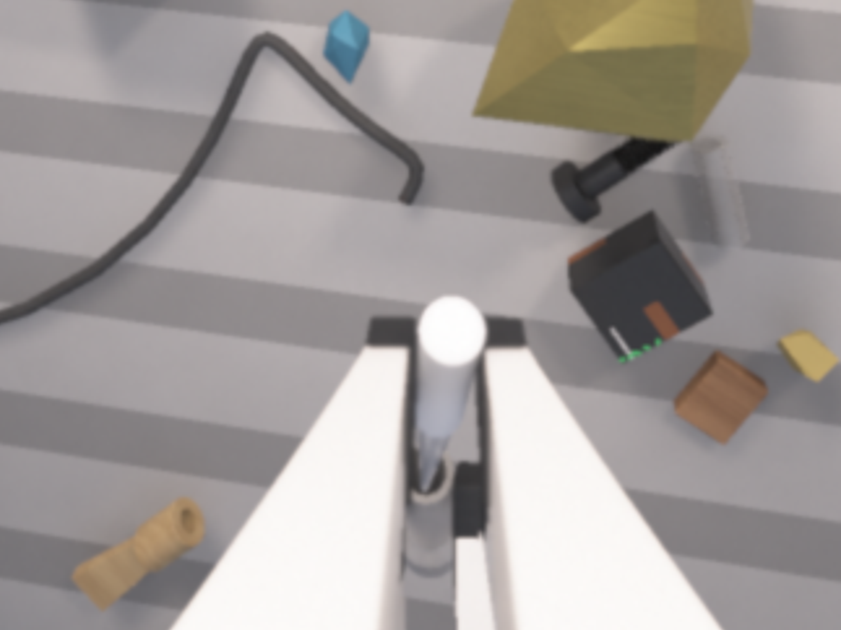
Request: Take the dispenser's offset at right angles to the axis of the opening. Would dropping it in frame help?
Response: No
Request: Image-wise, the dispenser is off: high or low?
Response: Low
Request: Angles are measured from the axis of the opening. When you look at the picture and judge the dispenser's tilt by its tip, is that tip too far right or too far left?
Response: The tip is too far left.
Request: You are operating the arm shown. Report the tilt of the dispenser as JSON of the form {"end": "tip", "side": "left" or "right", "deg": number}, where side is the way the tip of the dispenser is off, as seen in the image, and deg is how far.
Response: {"end": "tip", "side": "left", "deg": 3}
